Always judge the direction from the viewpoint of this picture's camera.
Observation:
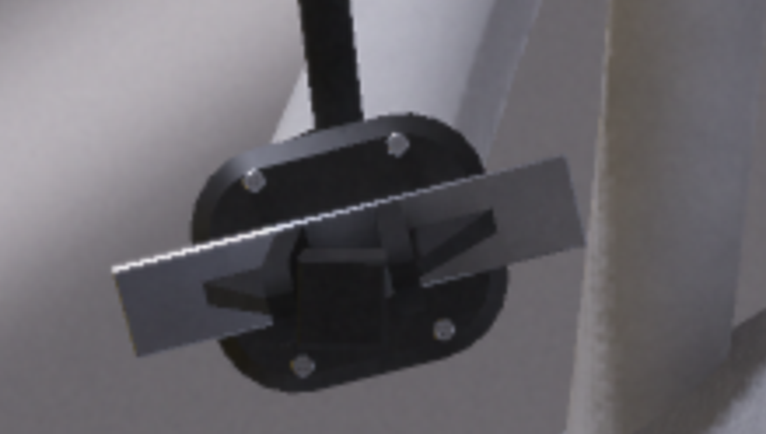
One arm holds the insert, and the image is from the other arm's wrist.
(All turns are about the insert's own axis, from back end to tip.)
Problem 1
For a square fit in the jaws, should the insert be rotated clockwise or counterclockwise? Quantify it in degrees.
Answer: counterclockwise, 15.0°
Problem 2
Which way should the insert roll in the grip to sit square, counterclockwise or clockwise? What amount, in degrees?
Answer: counterclockwise, 15.0°
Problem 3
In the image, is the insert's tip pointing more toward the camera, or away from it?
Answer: toward
